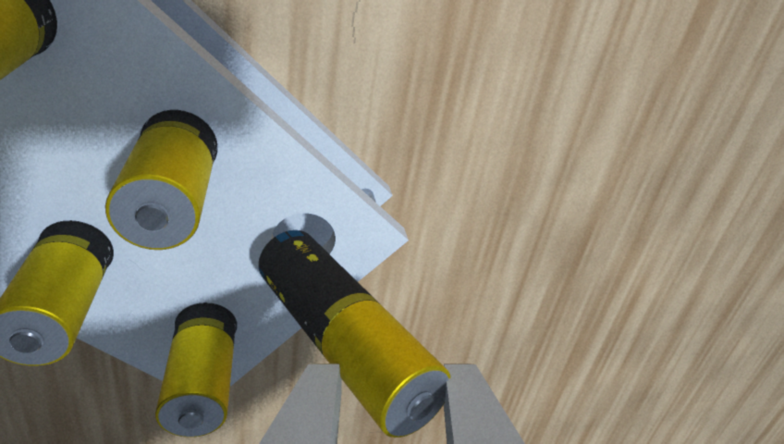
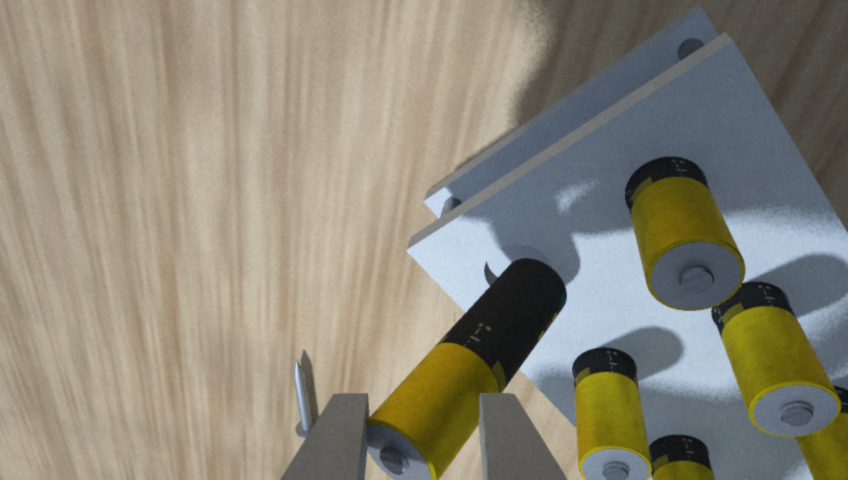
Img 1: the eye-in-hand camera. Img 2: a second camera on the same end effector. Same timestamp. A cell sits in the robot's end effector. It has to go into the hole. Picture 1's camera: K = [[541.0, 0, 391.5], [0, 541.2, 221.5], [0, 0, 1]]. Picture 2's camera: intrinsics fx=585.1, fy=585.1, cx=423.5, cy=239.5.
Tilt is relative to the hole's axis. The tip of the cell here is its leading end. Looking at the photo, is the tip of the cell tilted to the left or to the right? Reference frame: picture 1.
To the left.

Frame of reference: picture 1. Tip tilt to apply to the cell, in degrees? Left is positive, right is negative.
-24°

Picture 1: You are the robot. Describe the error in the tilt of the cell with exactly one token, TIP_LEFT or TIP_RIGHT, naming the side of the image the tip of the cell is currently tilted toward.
TIP_LEFT

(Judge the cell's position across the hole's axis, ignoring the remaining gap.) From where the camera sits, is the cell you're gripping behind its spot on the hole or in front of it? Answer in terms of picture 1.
Behind

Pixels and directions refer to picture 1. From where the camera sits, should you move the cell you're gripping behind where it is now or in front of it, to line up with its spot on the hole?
In front

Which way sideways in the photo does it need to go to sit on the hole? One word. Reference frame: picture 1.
right

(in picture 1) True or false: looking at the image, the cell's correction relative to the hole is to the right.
True

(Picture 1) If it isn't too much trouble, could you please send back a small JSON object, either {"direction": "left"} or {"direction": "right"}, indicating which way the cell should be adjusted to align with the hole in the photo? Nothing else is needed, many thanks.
{"direction": "right"}

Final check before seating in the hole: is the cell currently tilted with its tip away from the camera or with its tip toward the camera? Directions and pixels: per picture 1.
It is tilted with its tip 3° away from the camera.

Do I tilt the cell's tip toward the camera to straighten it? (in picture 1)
Yes.
